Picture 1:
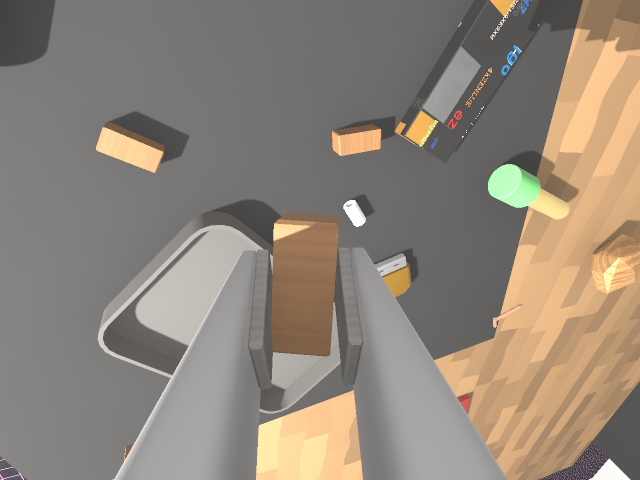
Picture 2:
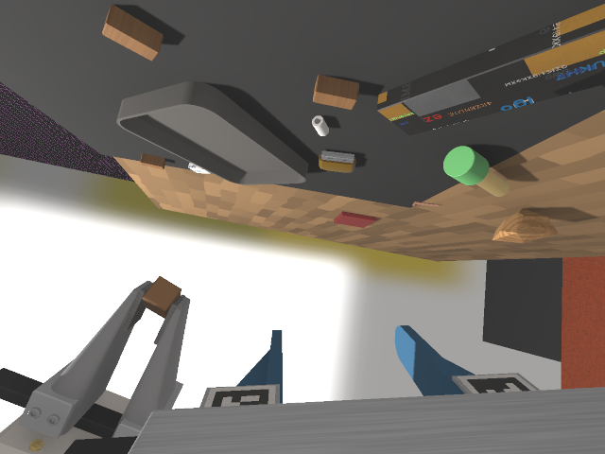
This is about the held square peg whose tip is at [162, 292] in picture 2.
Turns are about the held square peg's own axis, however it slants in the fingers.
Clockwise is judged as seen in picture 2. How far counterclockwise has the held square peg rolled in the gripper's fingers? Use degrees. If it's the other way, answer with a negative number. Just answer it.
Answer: -6
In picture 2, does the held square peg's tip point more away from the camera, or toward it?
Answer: toward
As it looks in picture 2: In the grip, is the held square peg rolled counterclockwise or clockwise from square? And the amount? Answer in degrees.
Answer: clockwise, 6 degrees
